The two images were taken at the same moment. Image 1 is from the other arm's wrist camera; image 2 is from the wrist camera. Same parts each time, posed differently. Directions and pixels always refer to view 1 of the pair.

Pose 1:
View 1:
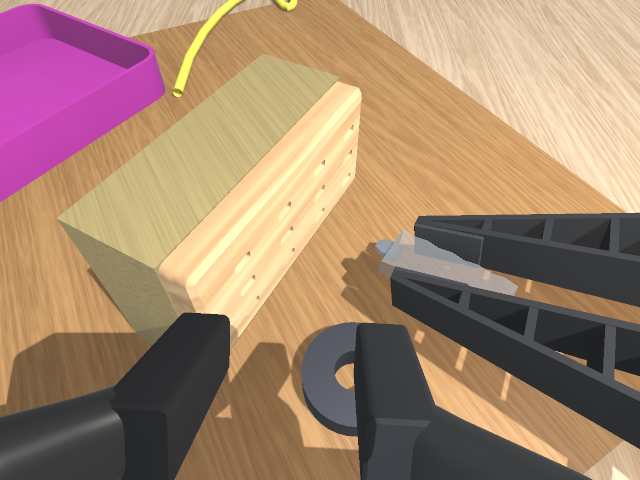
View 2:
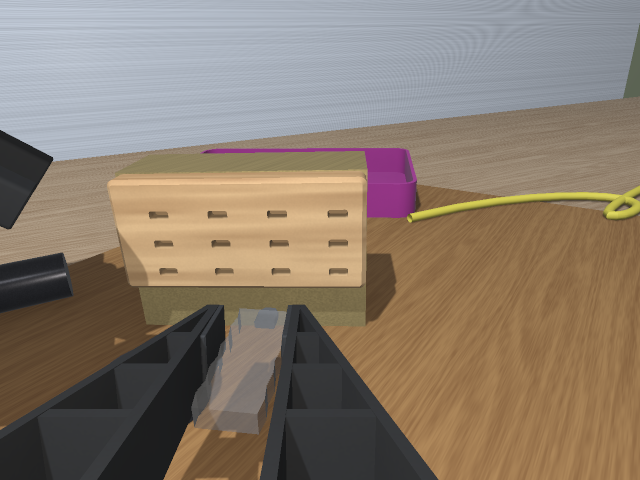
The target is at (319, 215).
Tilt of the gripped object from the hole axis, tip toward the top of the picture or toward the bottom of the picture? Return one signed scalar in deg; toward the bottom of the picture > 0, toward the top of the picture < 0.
-4
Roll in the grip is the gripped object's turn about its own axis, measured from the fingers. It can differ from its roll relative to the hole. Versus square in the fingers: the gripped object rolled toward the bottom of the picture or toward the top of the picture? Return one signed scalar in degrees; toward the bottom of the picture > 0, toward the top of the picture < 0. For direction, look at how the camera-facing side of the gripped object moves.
0
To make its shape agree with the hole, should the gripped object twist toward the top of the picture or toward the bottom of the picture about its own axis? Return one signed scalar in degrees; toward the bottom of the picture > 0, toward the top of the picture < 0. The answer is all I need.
2
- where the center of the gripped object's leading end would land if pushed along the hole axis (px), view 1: (319, 219)

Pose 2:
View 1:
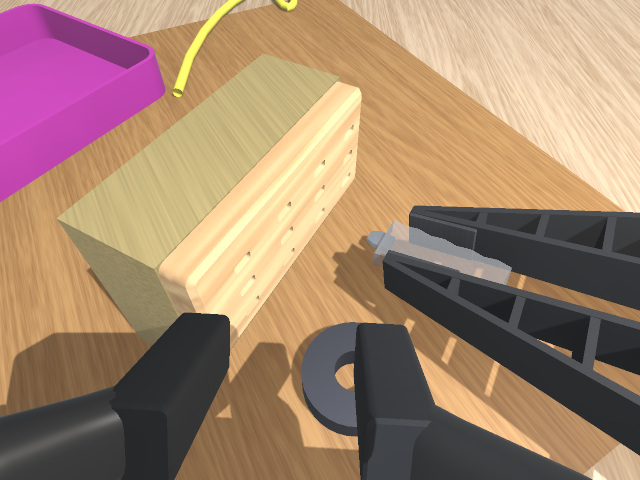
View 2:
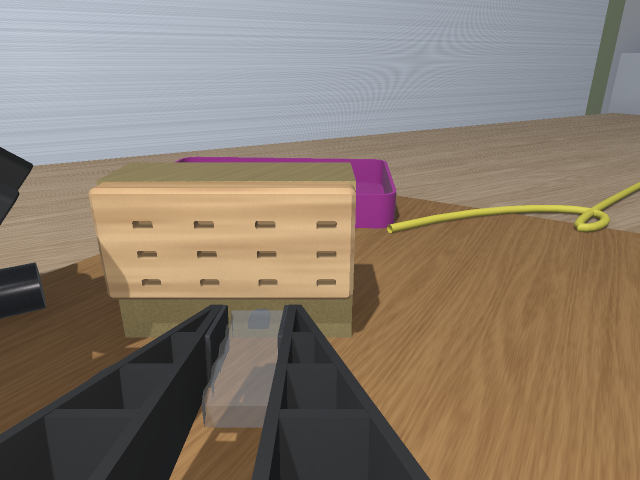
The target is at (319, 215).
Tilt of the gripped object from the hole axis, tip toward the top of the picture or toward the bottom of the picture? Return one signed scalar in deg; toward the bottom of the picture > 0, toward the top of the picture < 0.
0
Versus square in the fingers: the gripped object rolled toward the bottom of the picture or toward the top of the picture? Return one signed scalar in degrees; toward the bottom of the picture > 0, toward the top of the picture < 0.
0
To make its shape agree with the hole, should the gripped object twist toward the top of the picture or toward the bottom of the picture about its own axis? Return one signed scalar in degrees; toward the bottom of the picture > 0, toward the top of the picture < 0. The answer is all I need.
0
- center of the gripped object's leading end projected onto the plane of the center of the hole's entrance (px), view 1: (319, 215)

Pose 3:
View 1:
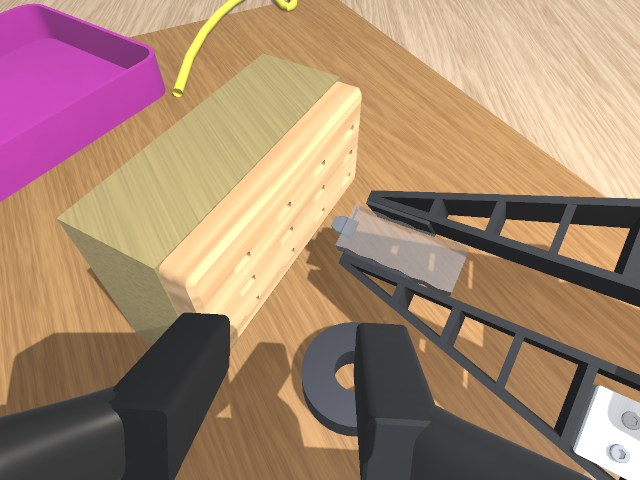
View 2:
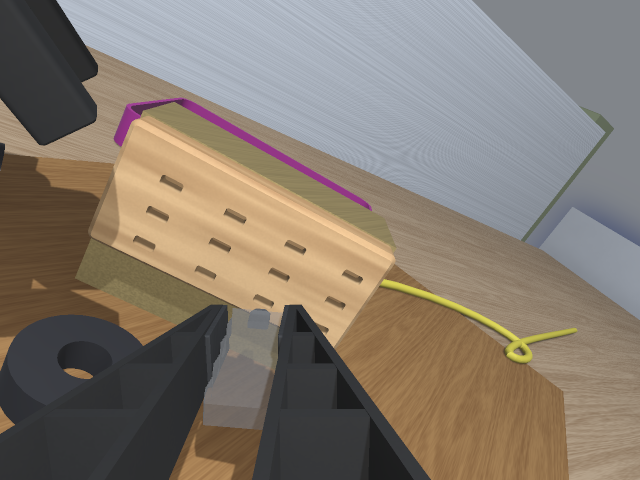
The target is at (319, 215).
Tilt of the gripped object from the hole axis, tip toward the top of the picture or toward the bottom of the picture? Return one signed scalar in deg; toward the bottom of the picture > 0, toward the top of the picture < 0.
0
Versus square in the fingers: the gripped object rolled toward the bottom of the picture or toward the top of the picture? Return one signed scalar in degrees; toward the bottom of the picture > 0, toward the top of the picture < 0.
-6
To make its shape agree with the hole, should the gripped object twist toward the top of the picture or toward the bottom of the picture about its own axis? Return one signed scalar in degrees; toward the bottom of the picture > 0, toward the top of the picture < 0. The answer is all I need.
-23
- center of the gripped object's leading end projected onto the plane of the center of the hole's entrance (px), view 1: (319, 215)

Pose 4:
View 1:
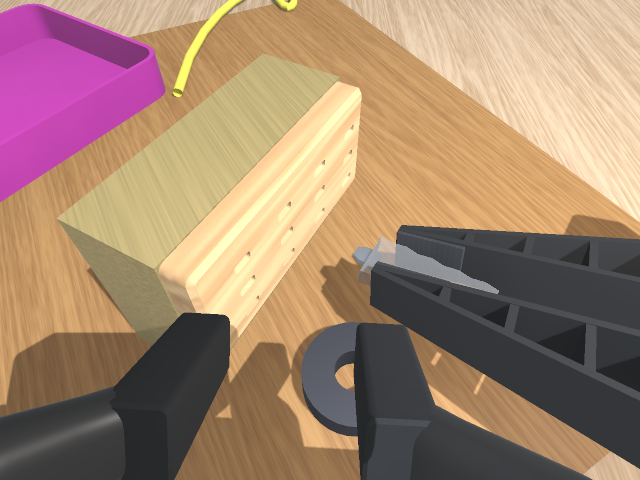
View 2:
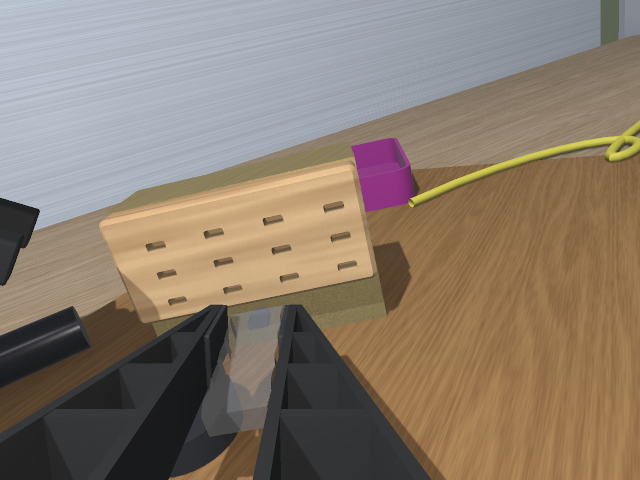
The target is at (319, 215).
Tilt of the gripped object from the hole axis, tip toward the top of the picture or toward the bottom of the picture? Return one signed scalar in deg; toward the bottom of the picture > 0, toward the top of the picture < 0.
-2
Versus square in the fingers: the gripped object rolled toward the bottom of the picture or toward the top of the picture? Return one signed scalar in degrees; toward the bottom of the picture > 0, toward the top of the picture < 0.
12
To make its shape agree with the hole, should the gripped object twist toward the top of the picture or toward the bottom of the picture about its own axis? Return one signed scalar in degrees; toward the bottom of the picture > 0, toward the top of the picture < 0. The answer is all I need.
1
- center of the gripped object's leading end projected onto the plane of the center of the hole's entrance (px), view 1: (308, 231)

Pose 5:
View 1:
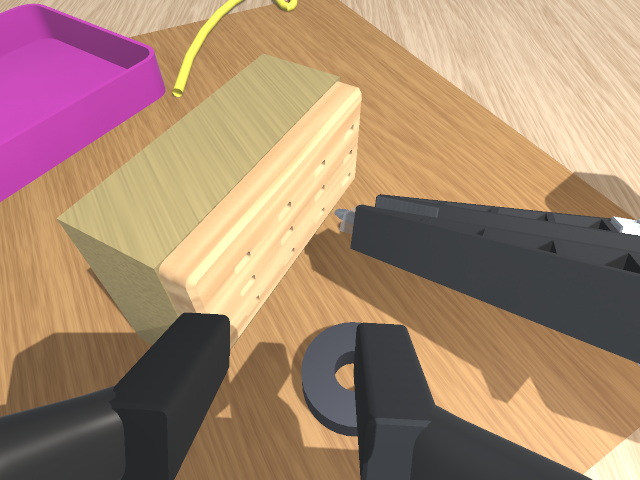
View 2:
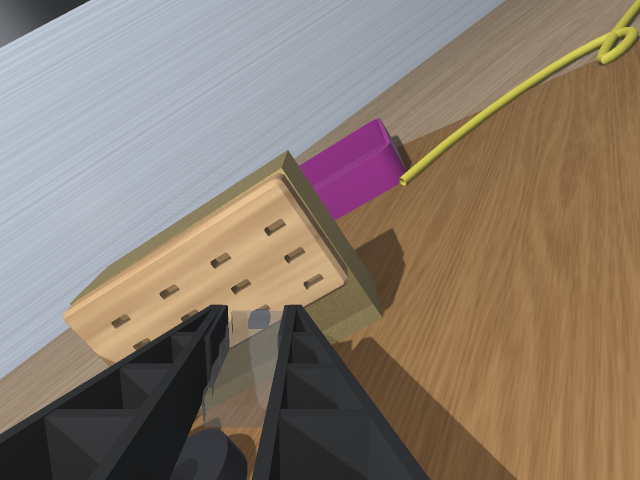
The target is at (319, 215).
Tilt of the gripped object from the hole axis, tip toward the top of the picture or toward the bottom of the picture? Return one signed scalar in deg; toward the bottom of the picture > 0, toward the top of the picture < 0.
0
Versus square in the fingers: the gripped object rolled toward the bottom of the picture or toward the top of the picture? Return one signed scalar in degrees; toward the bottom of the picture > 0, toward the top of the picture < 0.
-1
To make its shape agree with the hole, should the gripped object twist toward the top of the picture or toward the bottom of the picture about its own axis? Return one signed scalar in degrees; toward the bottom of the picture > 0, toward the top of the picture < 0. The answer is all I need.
33
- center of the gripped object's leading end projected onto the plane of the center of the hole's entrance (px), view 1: (323, 205)

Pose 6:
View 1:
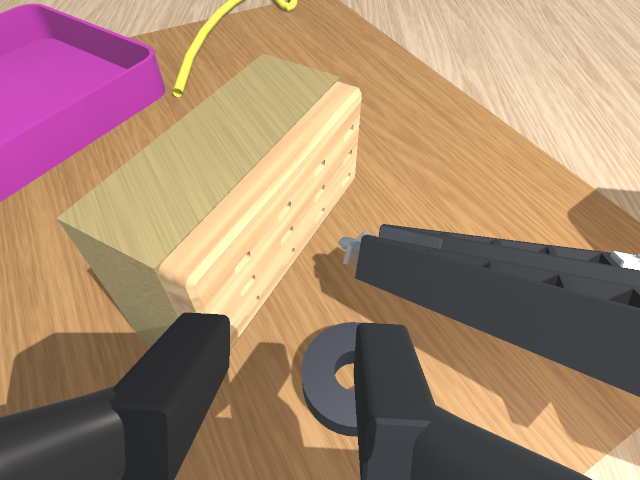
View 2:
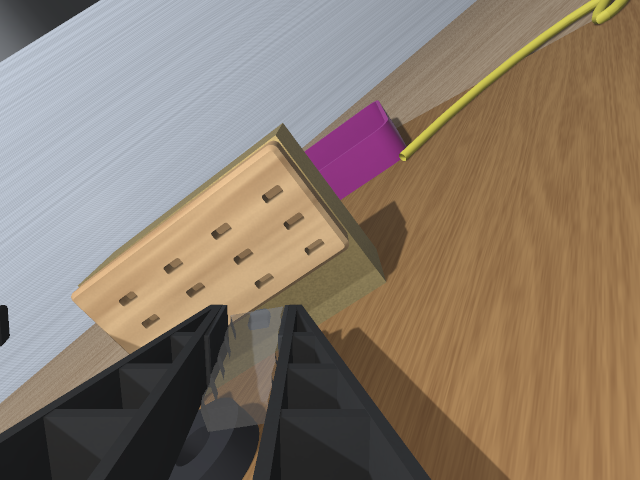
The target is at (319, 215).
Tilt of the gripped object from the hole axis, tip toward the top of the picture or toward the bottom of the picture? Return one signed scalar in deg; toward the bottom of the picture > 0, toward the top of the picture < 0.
0
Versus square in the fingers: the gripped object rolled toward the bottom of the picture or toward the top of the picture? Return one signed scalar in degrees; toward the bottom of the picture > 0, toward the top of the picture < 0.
11
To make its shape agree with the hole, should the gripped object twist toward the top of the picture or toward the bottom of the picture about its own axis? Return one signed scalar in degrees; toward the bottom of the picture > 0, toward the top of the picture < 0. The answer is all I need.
25
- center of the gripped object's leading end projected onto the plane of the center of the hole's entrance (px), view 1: (315, 229)
